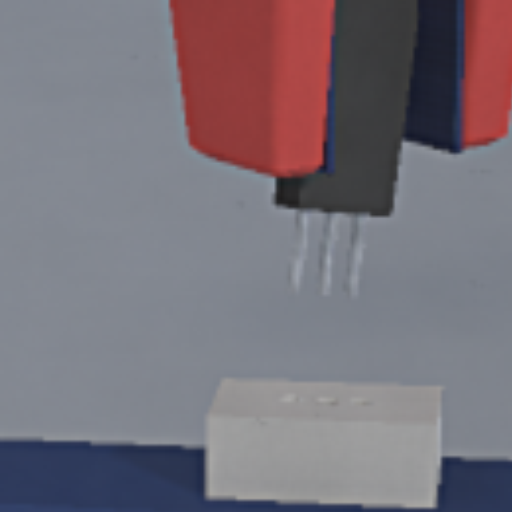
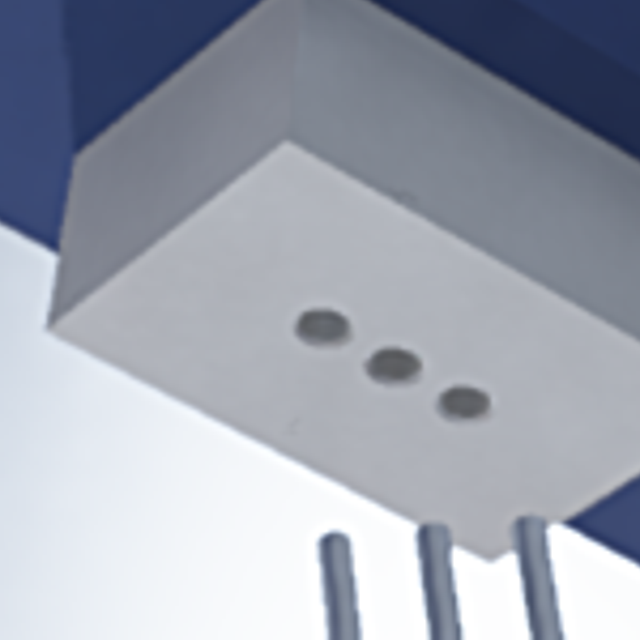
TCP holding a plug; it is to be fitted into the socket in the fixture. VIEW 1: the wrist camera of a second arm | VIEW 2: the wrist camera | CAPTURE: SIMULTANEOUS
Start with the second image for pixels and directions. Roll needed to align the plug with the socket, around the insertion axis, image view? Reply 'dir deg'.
cw 37.9
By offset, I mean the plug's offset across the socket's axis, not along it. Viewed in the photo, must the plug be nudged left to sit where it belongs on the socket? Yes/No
Yes
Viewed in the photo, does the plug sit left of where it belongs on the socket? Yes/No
No
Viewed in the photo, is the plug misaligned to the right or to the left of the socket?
Right
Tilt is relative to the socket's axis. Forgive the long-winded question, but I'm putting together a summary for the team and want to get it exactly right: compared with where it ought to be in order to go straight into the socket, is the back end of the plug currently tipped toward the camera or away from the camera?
Toward
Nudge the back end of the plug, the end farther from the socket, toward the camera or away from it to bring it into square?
Away from it
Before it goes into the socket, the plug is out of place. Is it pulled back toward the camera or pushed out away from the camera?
Pulled back
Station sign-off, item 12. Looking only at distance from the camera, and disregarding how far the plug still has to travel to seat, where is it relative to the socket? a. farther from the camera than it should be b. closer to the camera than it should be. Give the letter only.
b
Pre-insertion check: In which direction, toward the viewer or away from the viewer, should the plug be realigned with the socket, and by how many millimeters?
Away from the viewer, 4.1 mm
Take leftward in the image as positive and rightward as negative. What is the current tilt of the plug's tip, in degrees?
9.7°
